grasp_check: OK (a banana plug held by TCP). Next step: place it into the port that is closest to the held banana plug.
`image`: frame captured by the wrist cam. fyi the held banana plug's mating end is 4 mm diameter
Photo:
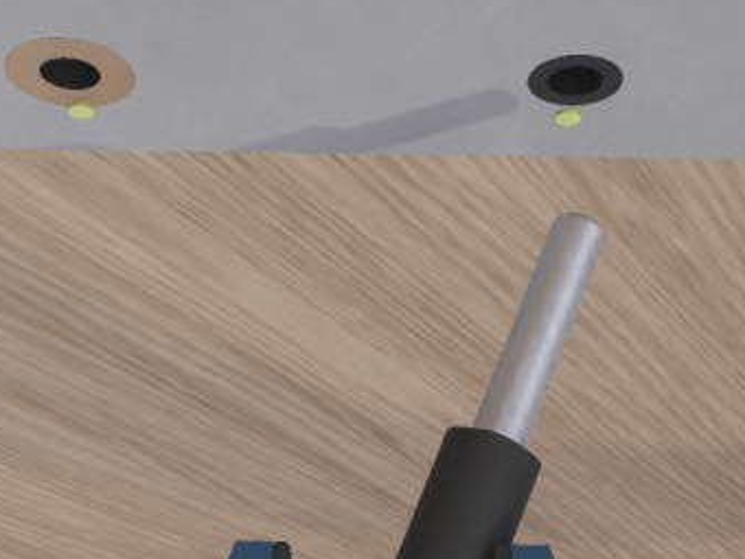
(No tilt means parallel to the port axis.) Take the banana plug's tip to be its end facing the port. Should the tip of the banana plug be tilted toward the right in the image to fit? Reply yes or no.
no
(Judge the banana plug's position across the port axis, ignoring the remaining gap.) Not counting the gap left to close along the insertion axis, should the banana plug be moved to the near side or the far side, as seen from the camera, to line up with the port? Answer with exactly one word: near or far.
far
